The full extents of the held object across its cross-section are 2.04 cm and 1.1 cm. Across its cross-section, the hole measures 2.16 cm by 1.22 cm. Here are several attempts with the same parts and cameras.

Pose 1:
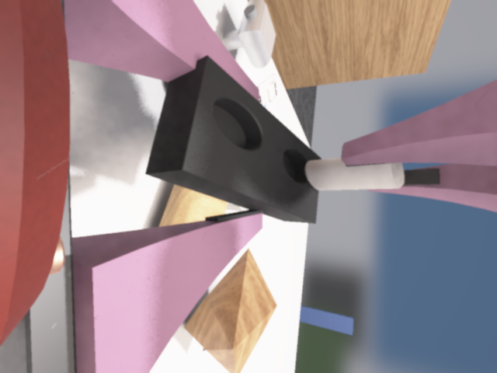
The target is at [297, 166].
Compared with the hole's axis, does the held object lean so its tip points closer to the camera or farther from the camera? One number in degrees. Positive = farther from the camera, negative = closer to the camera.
0.0
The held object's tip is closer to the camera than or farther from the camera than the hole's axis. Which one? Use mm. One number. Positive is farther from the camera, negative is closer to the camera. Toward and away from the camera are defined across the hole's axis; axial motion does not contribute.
13

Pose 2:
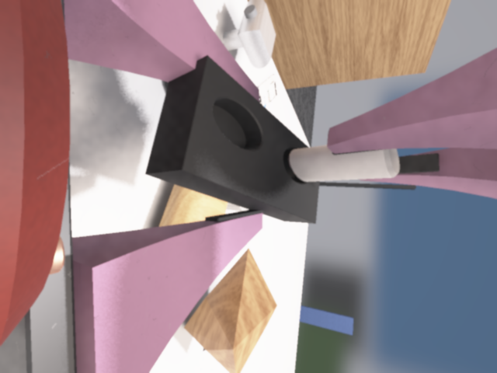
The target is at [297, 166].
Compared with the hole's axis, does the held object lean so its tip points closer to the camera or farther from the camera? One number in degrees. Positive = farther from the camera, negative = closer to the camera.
0.0
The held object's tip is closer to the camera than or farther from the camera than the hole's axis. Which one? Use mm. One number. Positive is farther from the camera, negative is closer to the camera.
0

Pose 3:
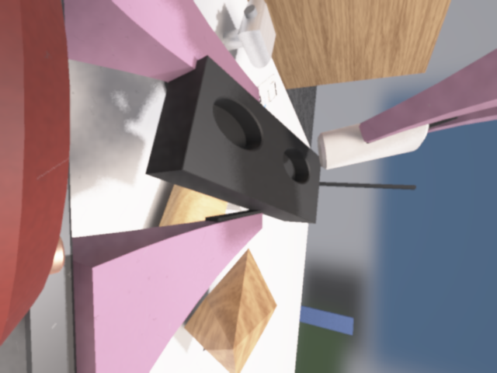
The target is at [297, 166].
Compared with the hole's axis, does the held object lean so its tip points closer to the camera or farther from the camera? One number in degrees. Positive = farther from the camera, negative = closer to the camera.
-27.3
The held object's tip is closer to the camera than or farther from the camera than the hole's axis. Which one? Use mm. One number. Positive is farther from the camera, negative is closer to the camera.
-1

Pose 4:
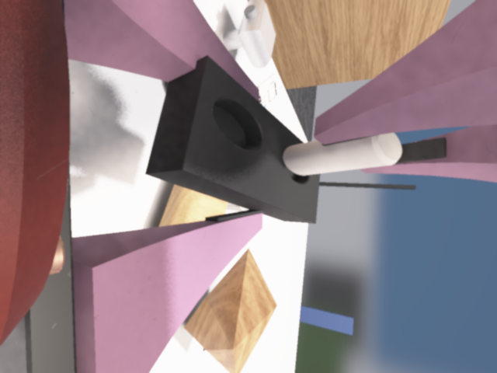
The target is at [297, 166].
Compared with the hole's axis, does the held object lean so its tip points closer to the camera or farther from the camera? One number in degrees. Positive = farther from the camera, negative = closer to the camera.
8.8
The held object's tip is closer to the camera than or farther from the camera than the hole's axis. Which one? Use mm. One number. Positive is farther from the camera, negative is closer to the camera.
-2

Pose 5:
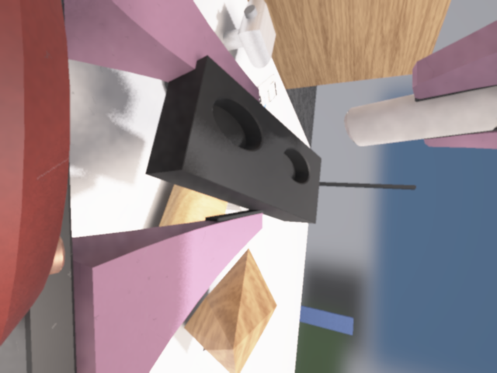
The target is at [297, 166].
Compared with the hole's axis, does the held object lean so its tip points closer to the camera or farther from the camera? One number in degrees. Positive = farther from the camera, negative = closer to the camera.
0.0
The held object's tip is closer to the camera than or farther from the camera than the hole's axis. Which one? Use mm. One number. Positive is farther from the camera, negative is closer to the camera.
-6

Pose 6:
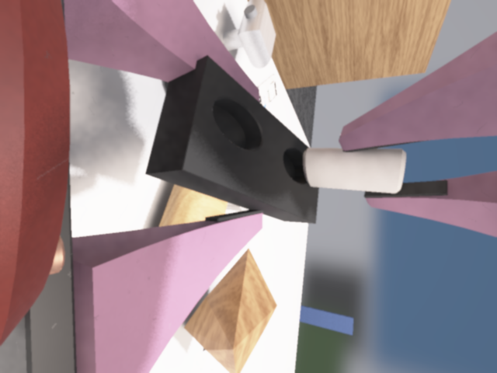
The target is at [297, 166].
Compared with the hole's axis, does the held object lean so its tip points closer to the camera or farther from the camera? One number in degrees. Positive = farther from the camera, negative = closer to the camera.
-11.4
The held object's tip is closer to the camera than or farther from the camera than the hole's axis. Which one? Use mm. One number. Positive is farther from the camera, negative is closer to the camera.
4

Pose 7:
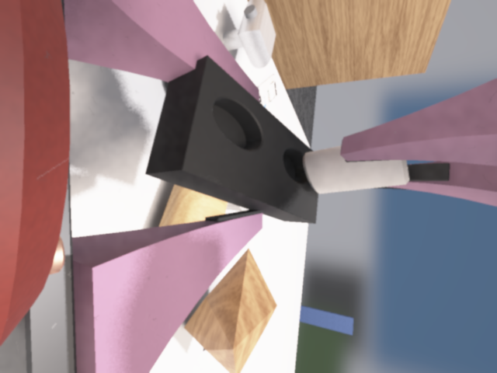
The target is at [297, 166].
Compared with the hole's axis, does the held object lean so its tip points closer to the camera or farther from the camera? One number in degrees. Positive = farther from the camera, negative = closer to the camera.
-6.4
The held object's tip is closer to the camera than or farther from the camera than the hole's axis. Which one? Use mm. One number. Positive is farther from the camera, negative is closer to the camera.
4

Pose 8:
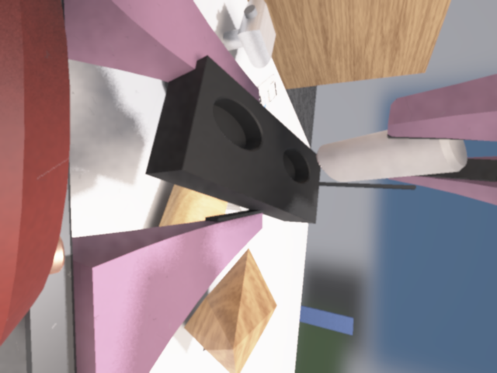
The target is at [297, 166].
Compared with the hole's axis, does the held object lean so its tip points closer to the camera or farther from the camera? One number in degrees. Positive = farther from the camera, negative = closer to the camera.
11.3
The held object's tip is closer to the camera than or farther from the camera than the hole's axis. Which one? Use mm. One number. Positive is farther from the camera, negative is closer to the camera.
-7
